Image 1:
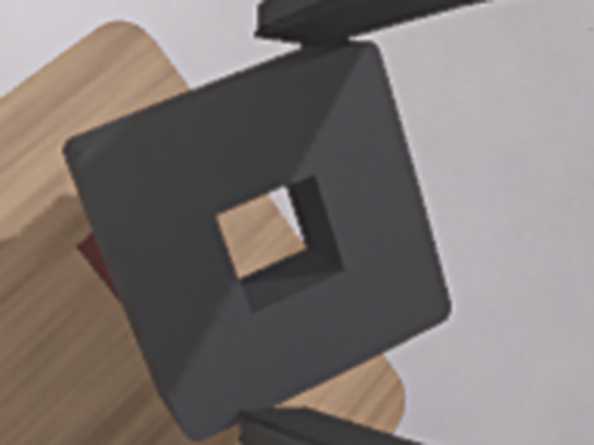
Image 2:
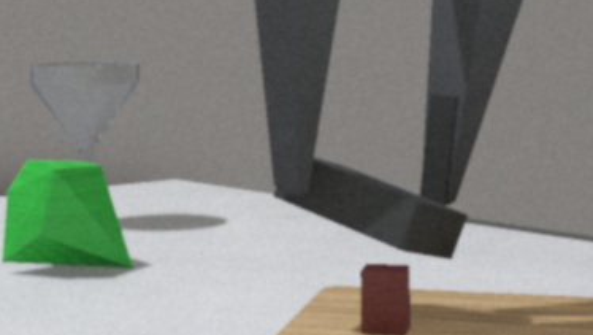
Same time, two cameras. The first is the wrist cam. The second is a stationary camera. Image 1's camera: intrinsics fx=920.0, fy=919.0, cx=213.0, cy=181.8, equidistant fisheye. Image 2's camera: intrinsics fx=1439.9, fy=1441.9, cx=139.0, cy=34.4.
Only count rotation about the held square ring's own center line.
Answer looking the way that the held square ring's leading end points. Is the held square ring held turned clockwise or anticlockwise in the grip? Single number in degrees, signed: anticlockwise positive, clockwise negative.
25.8
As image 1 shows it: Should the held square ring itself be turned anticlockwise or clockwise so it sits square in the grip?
clockwise
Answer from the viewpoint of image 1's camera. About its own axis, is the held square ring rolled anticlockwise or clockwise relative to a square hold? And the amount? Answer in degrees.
25.8° anticlockwise
